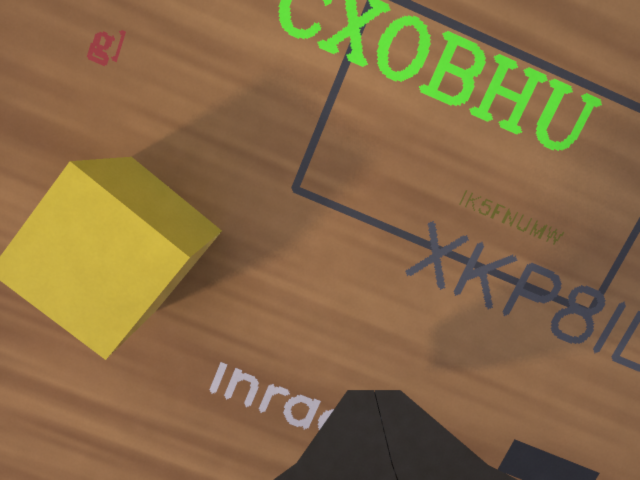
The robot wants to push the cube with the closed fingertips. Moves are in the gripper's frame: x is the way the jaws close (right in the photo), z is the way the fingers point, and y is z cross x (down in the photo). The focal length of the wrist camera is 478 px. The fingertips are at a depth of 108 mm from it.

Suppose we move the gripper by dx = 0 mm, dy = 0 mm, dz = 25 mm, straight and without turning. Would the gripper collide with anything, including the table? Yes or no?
Yes

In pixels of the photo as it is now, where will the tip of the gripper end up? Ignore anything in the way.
(365, 360)

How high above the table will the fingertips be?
-11 mm
